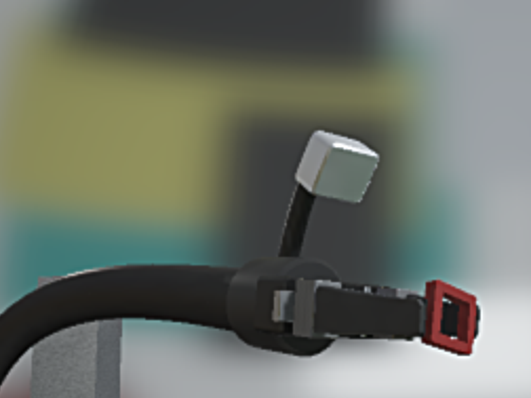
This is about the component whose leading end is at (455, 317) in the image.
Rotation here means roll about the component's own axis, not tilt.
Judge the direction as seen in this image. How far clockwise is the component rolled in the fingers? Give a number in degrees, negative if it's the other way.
12
